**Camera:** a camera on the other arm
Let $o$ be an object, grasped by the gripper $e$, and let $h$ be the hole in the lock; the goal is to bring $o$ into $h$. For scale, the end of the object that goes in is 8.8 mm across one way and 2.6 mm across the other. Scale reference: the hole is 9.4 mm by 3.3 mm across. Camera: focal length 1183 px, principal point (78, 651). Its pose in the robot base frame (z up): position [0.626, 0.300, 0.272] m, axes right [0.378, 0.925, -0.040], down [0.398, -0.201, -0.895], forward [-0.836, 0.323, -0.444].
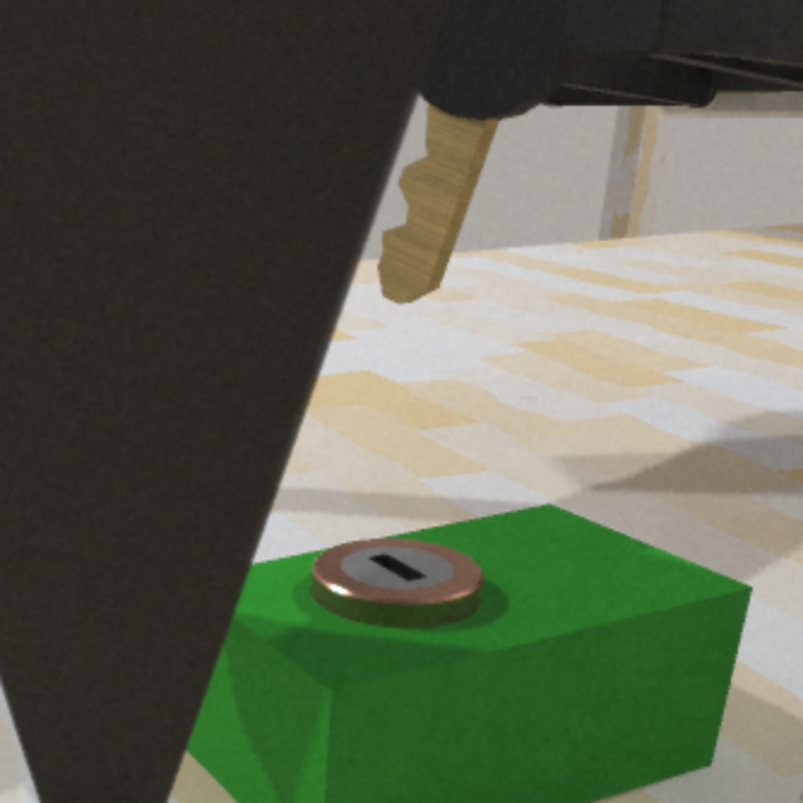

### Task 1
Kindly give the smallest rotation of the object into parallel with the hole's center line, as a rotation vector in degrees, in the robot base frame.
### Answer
[8, -13, 0]
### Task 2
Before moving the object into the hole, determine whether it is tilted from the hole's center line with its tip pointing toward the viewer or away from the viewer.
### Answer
Away
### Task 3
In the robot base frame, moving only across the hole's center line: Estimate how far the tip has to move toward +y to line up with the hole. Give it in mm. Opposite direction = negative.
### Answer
1
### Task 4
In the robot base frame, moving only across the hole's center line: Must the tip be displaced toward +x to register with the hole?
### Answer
Yes
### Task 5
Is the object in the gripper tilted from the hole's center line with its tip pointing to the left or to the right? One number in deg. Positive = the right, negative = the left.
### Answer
-14.3
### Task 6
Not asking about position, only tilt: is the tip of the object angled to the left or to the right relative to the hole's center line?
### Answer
Left
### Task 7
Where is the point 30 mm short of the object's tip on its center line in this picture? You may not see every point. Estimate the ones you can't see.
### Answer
(487, 32)
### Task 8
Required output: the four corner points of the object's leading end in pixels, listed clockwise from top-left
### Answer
(382, 296), (395, 294), (411, 302), (398, 304)
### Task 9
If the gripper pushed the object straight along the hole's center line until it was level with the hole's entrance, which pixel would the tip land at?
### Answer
(376, 561)
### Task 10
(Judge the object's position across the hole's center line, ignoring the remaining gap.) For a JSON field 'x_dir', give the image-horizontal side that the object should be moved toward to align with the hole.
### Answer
right
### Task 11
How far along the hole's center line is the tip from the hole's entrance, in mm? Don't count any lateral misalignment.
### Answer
35 mm
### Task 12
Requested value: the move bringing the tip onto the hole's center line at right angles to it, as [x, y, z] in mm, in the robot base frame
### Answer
[3.0, 1.2, 0.0]
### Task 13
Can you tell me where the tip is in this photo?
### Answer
(396, 299)
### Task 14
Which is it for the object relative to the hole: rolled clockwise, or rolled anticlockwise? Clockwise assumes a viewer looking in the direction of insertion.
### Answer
Anticlockwise
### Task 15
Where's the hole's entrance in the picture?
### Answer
(396, 567)
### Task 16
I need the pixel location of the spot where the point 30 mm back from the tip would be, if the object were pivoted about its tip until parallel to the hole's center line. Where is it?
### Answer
(418, 24)
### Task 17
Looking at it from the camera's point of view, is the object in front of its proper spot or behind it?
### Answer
behind
